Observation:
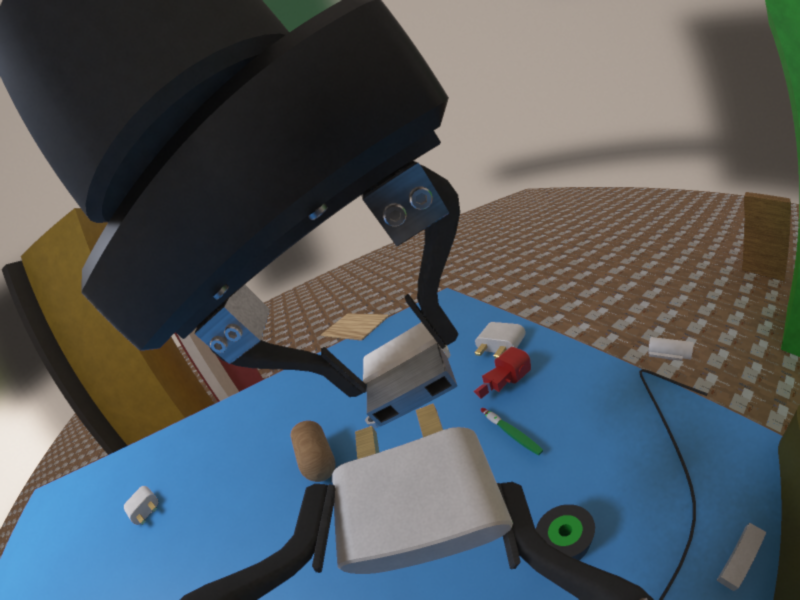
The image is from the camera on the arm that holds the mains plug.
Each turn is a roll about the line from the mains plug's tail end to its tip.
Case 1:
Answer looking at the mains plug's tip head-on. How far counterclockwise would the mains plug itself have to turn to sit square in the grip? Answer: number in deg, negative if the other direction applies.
21
